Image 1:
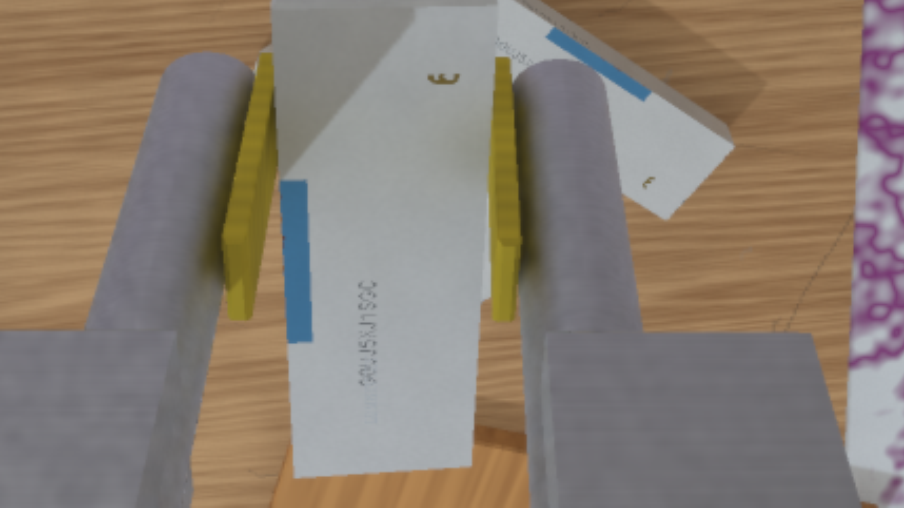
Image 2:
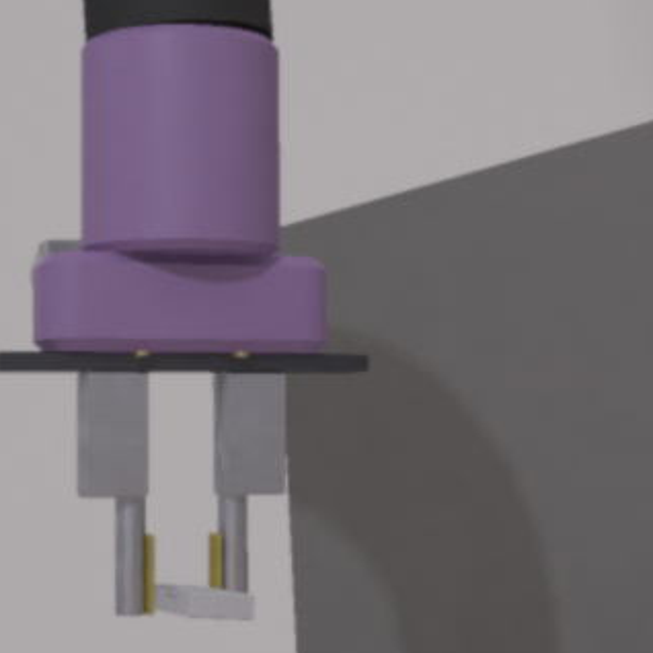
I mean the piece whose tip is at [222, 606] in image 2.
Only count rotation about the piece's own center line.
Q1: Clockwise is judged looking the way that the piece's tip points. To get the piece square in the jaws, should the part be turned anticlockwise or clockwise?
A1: Clockwise
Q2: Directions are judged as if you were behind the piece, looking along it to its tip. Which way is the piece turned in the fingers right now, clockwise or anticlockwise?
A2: Anticlockwise
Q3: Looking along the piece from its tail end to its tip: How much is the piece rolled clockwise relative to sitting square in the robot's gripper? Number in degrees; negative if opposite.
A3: -4
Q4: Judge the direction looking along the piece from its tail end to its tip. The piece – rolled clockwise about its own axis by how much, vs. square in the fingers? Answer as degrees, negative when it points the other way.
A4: -4
